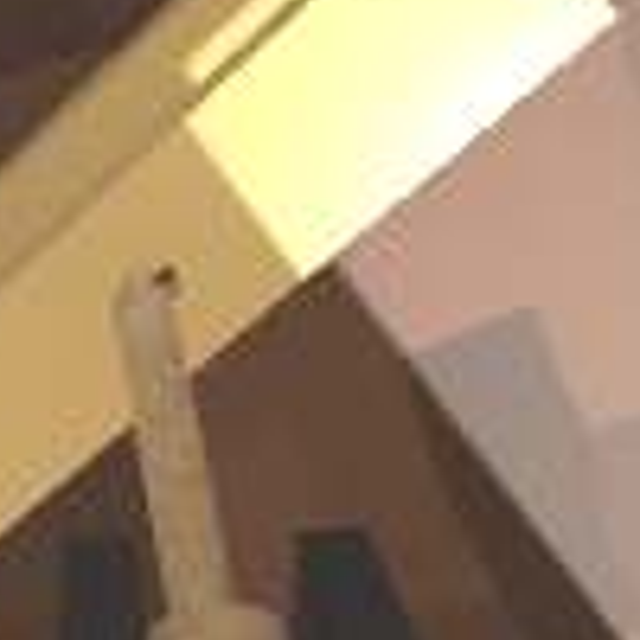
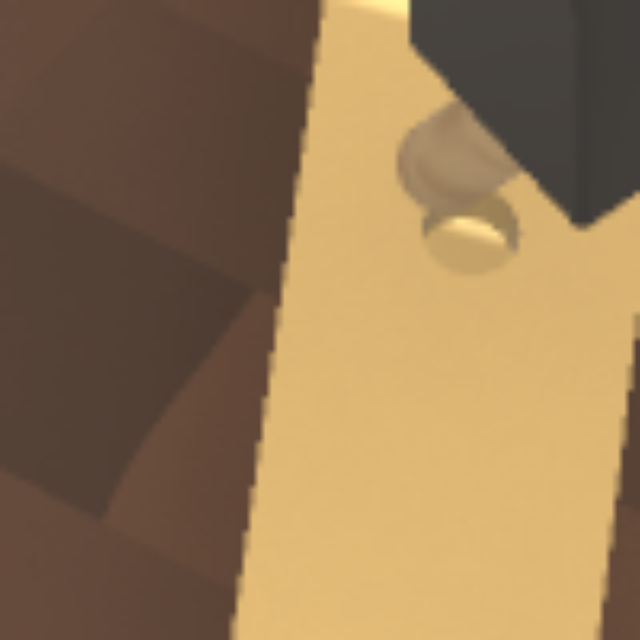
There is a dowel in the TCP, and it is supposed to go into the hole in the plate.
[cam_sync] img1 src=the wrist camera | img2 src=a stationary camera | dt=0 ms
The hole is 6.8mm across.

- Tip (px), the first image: (141, 299)
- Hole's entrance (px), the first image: (150, 286)
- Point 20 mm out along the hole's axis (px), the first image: (164, 376)
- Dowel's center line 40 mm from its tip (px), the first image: (200, 600)
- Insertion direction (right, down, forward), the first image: [-0.01, -0.59, 0.81]
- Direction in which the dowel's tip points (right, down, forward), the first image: [-0.10, -0.81, 0.57]
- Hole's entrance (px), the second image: (471, 231)
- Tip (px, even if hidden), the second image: (438, 168)
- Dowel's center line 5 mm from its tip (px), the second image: (464, 151)
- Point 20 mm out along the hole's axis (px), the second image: (497, 100)
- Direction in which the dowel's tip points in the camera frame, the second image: [-0.28, 0.14, 0.95]
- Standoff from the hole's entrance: 7.5 mm
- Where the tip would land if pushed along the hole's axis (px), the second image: (429, 216)
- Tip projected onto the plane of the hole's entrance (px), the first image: (137, 267)

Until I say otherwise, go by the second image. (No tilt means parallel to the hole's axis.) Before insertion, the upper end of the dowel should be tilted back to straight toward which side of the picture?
Left

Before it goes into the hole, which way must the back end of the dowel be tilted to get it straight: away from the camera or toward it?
The back end must be tilted 9.1° away from the camera.

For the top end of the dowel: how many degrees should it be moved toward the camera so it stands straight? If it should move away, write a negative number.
-9.1°

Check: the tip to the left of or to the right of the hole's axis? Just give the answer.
Left

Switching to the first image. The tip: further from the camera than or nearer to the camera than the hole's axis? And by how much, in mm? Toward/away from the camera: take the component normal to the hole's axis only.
Nearer, 2.8 mm

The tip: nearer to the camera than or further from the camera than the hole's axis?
Nearer
